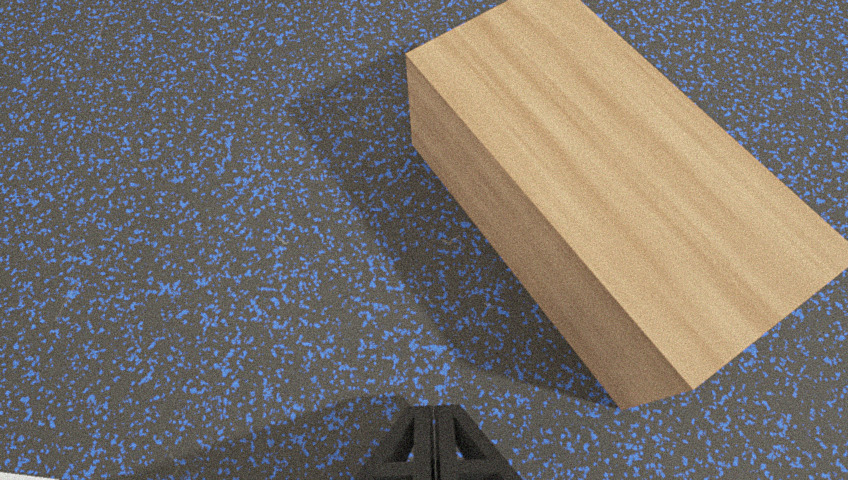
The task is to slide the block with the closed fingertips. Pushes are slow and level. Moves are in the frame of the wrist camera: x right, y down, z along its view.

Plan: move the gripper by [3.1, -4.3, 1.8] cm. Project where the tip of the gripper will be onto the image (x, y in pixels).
[560, 213]

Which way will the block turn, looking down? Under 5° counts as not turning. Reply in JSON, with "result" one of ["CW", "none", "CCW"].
{"result": "none"}
